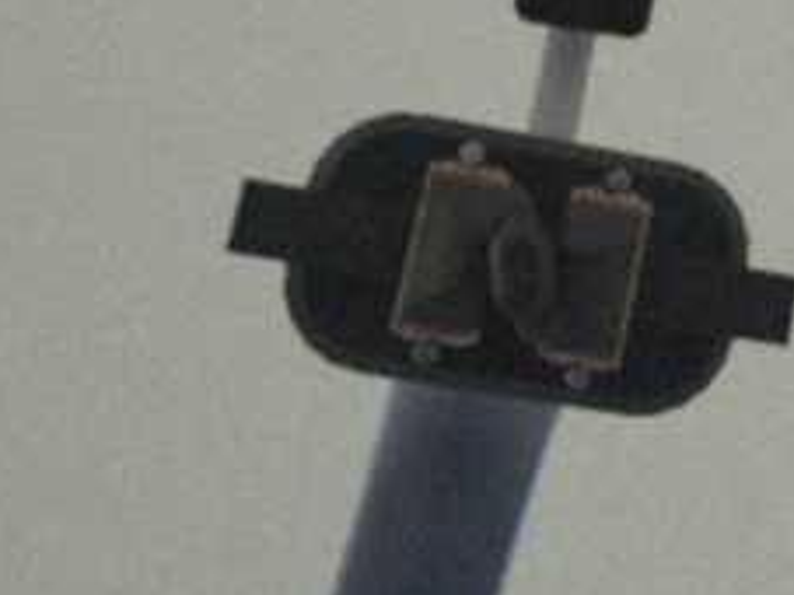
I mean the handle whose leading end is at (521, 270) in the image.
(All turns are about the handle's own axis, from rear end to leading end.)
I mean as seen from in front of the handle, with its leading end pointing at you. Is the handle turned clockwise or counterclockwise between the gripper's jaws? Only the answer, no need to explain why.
Counterclockwise

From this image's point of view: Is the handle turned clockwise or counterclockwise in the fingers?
Counterclockwise
